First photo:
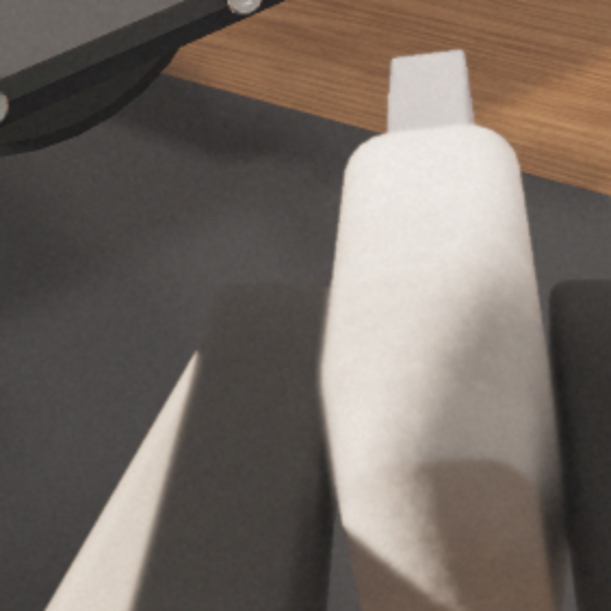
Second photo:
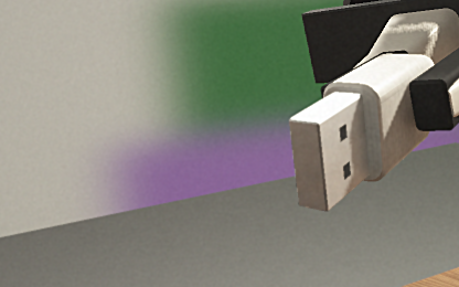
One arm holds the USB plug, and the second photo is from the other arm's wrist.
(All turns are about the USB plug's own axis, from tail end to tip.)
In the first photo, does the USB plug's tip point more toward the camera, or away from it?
away
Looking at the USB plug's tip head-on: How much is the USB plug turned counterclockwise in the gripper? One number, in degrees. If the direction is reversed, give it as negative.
-6
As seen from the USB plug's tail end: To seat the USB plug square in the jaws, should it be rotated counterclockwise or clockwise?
clockwise
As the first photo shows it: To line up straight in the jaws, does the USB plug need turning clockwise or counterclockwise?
clockwise
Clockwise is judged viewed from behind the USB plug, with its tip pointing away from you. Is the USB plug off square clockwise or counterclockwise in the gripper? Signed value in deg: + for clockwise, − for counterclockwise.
-6
